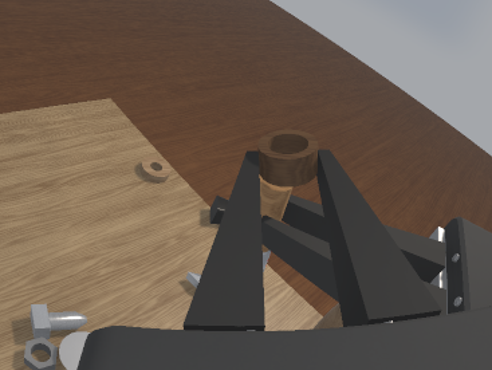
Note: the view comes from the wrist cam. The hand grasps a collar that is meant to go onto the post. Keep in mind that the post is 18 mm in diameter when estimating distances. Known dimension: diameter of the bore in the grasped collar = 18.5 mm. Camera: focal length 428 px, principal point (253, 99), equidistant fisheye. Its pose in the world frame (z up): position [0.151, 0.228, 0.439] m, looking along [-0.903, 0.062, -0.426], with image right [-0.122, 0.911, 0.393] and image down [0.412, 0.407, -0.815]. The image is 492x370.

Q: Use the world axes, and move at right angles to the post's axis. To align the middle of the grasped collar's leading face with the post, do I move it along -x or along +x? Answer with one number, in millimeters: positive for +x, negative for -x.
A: -7.3
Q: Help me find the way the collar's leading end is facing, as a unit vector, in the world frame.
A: [0.01, 0.45, -0.89]
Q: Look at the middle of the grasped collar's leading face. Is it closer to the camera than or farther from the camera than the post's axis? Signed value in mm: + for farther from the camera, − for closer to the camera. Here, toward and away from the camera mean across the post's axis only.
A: -6.9
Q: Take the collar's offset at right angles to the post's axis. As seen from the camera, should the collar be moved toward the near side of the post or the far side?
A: far
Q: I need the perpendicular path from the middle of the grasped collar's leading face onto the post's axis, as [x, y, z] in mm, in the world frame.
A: [-7.3, -3.3, -0.6]
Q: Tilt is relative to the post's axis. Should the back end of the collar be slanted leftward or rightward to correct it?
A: It should be slanted rightward.
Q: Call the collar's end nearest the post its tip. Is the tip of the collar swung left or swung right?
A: It's swung right.
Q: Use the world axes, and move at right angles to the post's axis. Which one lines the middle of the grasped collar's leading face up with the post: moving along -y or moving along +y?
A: -y
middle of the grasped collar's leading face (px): (288, 170)
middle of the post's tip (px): (276, 179)
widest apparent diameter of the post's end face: 36 px
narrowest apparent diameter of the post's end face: 21 px
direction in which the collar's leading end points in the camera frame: [0.05, 0.92, 0.40]
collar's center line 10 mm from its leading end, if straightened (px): (294, 153)
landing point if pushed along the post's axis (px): (282, 190)
